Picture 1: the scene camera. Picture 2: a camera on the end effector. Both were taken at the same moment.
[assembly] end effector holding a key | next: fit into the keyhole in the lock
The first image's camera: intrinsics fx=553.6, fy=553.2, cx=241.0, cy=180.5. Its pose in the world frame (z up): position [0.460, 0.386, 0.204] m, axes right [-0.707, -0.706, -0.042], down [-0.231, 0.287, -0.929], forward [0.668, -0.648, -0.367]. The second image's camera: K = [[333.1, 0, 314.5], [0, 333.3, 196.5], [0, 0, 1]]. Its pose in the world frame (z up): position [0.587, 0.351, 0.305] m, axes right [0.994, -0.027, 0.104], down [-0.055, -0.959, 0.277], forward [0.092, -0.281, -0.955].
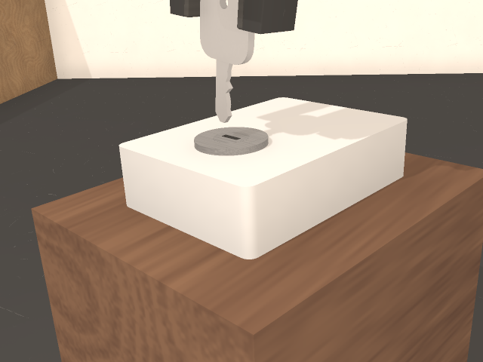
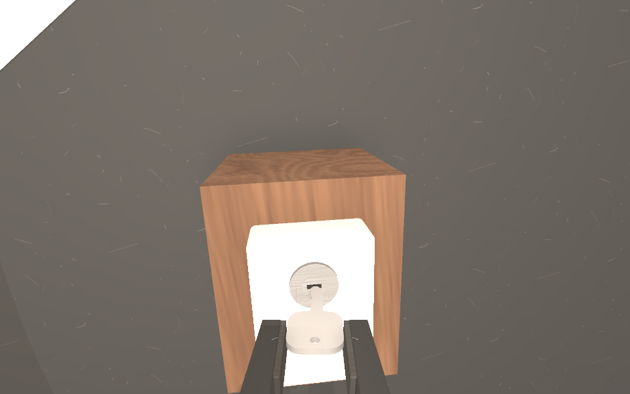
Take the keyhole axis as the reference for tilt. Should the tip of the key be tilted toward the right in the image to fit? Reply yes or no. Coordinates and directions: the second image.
no
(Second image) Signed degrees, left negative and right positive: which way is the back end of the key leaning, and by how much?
-6.3°
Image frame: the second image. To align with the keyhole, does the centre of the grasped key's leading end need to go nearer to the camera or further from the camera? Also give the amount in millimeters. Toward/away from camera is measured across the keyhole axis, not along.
3.0 mm further
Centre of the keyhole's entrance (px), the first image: (231, 137)
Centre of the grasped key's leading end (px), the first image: (223, 121)
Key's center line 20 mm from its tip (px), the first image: (225, 66)
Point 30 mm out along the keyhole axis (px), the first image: (226, 53)
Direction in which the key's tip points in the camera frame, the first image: [-0.04, 0.90, 0.44]
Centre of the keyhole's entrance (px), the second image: (314, 286)
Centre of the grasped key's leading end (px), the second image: (315, 287)
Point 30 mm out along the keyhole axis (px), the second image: (320, 321)
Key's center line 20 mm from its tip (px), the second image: (315, 311)
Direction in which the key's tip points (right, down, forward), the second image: [0.01, -0.28, 0.96]
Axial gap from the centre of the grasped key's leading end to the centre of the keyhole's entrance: 6.6 mm
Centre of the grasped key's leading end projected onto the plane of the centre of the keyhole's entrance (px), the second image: (314, 281)
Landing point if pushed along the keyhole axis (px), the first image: (224, 139)
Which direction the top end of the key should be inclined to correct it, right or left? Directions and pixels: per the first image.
It should be inclined to the left.
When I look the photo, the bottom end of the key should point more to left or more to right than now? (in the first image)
right
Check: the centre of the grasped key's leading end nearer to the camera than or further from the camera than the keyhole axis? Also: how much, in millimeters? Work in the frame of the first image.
2.1 mm nearer
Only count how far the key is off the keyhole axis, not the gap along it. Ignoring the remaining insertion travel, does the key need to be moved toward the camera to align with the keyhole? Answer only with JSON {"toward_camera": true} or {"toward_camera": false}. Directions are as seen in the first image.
{"toward_camera": false}
